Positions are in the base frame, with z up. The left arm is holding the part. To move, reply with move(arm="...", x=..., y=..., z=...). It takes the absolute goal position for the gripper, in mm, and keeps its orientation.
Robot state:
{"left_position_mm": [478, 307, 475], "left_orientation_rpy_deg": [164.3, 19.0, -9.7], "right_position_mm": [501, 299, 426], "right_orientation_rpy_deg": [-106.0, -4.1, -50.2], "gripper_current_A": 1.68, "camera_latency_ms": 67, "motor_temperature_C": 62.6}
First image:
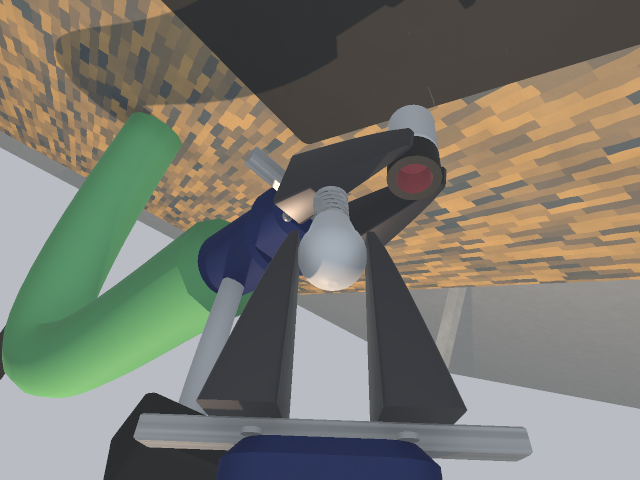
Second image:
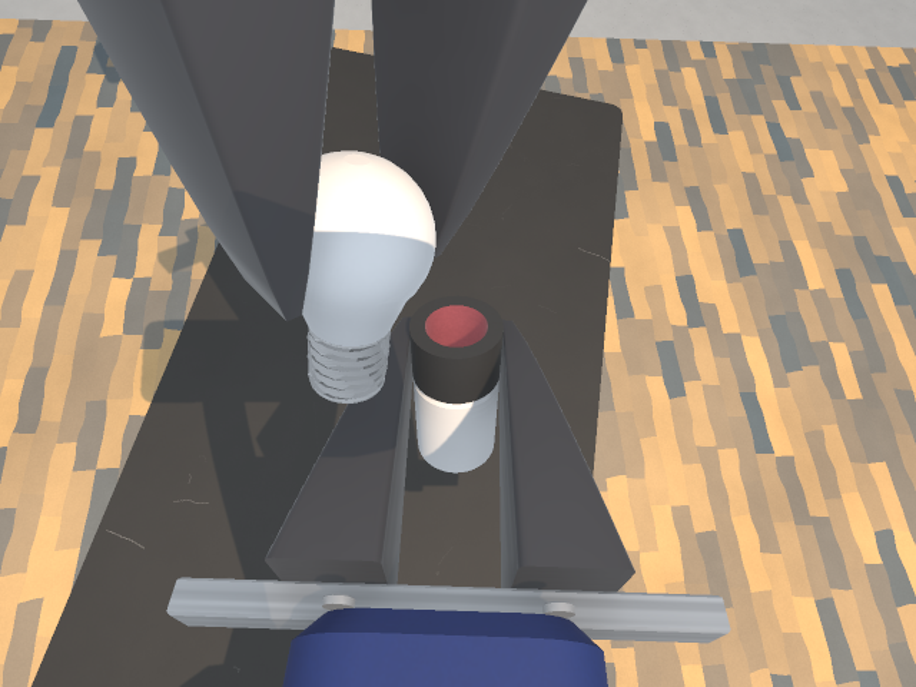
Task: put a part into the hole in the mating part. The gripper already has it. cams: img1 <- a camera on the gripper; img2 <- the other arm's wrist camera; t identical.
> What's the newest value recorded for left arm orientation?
[164.3, 19.0, -9.7]
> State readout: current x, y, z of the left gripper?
[478, 307, 475]
